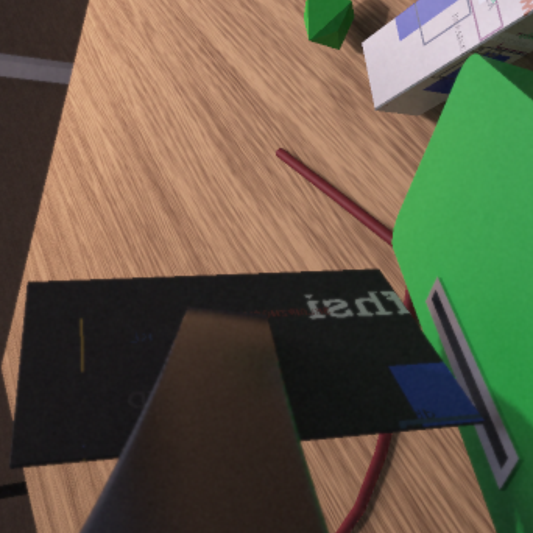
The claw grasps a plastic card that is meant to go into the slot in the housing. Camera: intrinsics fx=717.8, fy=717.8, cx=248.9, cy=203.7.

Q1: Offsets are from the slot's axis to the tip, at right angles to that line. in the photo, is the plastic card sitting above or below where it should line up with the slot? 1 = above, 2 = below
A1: 1
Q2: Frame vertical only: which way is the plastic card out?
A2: Toward the top
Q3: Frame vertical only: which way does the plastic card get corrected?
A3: Toward the bottom
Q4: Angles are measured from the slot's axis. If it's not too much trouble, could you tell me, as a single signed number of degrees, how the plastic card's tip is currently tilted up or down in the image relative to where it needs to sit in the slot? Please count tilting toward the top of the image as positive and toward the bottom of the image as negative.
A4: +16°
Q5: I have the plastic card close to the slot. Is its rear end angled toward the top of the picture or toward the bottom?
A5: Bottom
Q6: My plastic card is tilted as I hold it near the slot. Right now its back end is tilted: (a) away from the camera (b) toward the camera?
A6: b
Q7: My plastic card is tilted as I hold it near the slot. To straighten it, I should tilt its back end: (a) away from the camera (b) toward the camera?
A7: a
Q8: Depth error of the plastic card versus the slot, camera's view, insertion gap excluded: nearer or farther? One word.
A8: farther
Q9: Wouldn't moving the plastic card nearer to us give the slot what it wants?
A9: Yes
